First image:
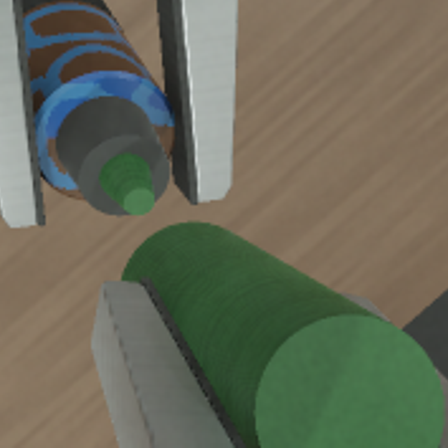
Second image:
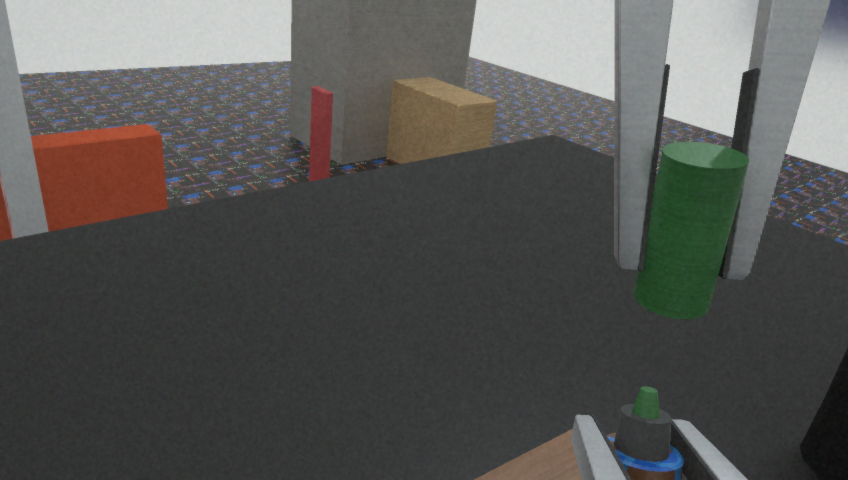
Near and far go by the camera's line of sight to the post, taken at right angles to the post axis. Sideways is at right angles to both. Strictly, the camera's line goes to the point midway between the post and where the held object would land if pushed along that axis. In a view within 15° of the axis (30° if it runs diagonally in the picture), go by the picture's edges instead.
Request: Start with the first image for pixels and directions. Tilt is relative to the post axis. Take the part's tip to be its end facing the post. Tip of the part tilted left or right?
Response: Left
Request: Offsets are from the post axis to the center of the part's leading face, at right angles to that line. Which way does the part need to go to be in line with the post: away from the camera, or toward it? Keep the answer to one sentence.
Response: It needs to go away from the camera.
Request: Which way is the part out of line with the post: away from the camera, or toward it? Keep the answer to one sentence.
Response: It is out of line toward the camera.
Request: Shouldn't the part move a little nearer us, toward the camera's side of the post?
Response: No
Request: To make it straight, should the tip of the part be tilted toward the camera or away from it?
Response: The tip should be tilted 16.6° toward the camera.
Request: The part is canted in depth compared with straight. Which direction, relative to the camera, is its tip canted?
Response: Away from the camera
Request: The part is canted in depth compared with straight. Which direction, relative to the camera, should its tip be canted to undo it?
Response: Toward the camera
